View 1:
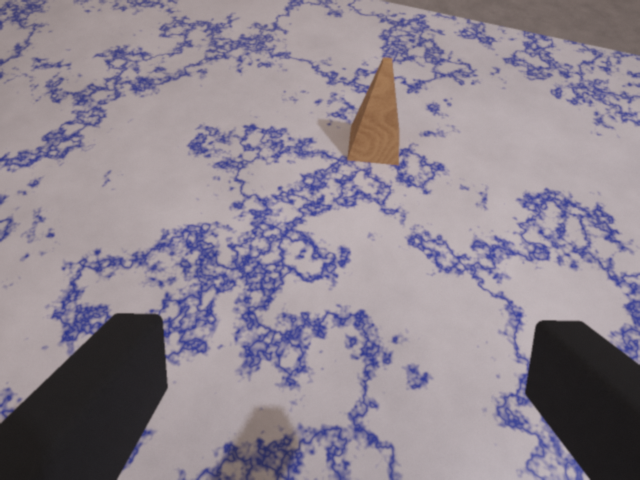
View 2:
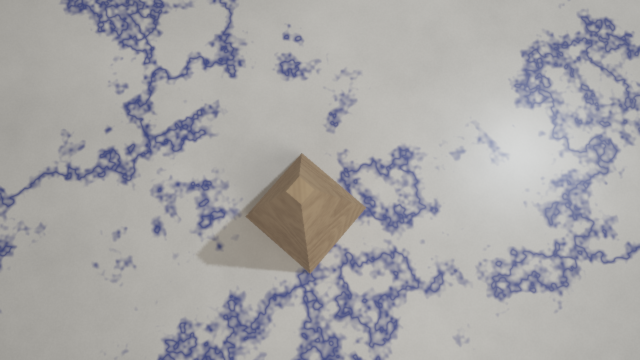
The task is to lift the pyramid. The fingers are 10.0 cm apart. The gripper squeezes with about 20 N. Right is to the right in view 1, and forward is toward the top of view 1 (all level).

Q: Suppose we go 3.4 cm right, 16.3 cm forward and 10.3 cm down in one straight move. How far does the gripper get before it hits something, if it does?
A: All the way
